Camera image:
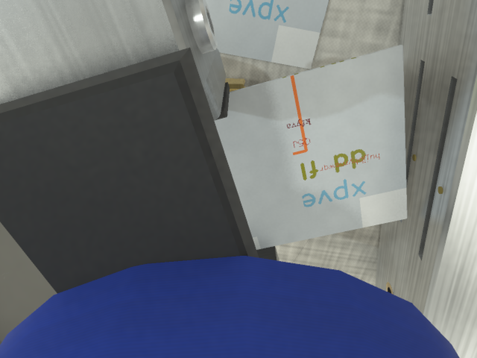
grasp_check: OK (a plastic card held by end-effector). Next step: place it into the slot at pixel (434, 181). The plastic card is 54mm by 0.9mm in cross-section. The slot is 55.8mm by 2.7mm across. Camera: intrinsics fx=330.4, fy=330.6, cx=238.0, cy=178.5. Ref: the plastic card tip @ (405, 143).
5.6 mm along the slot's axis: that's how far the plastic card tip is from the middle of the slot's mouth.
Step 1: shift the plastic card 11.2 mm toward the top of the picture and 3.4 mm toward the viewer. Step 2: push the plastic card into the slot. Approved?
Not yet. That move goes the wrong way. Swing the plastic card's rear end 9° toward the top of the picture, pivoting on its leading end. Shift the plastic card 11.2 mm toward the bottom of the picture and 3.4 mm toward the viewer. Then push it straight in.

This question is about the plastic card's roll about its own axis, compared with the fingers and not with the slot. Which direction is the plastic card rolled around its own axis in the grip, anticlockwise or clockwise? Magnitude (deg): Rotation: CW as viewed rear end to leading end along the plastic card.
0°

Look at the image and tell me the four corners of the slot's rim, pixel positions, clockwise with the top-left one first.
(451, 76), (457, 79), (421, 260), (418, 254)

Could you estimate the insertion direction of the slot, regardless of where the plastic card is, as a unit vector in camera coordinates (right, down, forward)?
[0.99, -0.07, -0.14]

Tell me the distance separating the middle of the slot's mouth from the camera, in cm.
10.4 cm

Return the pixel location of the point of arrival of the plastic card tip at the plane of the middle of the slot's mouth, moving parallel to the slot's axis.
(426, 141)
